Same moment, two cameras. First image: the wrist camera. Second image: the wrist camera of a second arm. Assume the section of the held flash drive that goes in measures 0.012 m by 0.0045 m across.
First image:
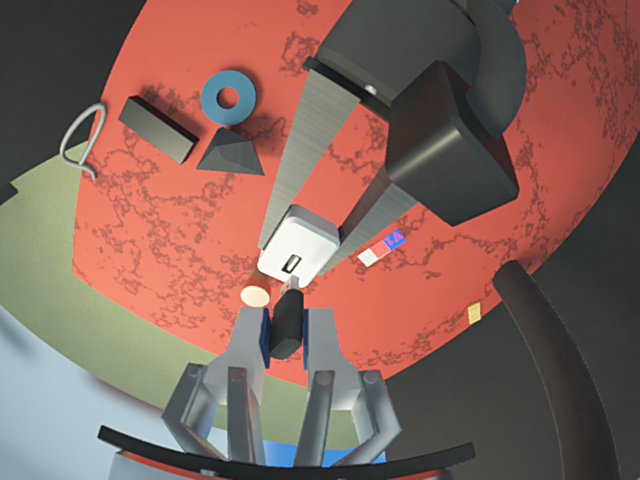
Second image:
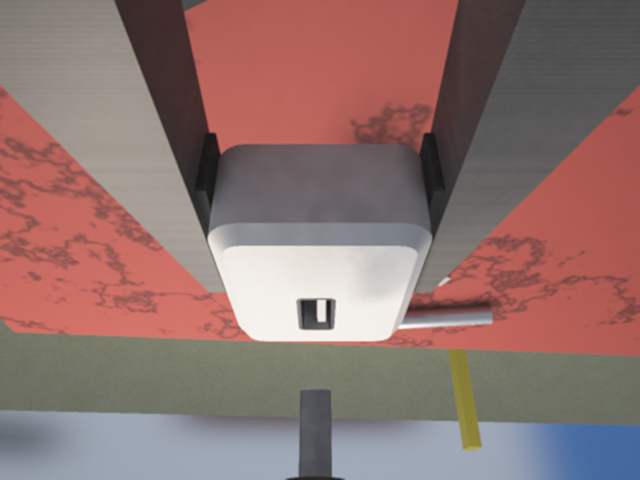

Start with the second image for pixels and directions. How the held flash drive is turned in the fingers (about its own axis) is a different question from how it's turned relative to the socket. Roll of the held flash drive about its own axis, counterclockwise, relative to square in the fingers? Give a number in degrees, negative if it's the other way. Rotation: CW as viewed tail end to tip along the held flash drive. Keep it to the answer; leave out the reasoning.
-31
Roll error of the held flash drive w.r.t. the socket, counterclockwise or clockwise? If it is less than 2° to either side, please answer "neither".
neither
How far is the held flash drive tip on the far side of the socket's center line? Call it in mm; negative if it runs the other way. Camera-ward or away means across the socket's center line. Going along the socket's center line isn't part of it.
0.0
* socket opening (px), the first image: (291, 264)
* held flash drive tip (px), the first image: (289, 282)
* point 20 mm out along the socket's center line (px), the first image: (289, 291)
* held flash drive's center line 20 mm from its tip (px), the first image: (287, 314)
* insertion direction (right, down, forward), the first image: [0.01, -0.57, 0.82]
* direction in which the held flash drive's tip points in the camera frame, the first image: [0.01, -0.57, 0.82]
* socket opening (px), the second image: (316, 315)
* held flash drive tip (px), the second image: (316, 398)
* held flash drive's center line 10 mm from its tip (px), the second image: (315, 468)
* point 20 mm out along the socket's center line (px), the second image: (315, 439)
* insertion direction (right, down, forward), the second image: [0.00, -0.85, 0.53]
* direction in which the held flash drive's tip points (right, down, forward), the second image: [0.00, -0.85, 0.53]
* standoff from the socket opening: 13.9 mm
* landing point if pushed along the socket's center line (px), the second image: (316, 315)
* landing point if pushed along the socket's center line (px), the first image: (291, 264)
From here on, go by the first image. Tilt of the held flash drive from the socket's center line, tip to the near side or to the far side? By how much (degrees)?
0°
